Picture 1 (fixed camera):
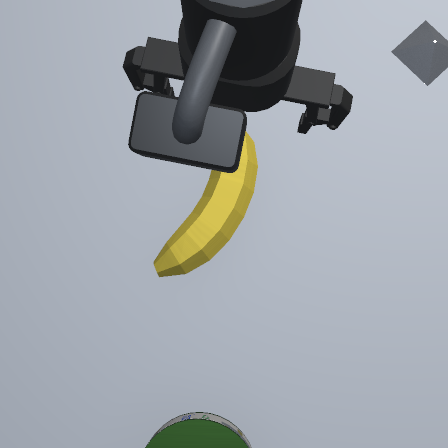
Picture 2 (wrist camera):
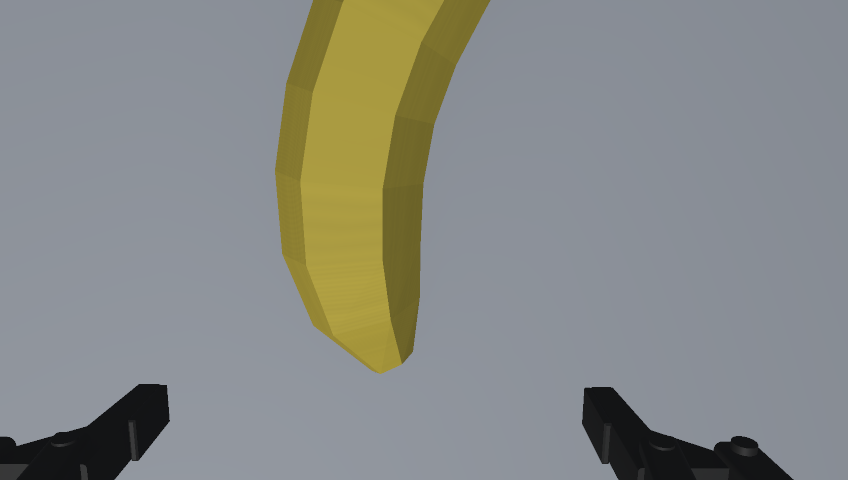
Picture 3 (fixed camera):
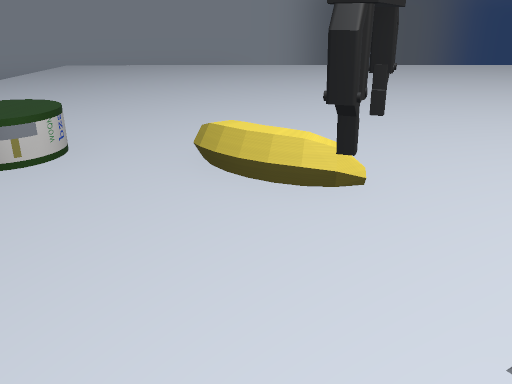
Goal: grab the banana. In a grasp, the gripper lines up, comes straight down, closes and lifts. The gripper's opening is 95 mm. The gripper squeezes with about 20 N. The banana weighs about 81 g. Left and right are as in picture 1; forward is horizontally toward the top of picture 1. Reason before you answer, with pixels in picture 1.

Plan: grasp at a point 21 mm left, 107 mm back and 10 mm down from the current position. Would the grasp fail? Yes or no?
Open fingertips: (144, 245) and (271, 271)
Their height above the table: 24 mm
Way in: clear.
The fingers overlap it by 6 mm from their tips.
They meet a corner or a slope.
That's too steep for friction to hold.
Answer: Yes
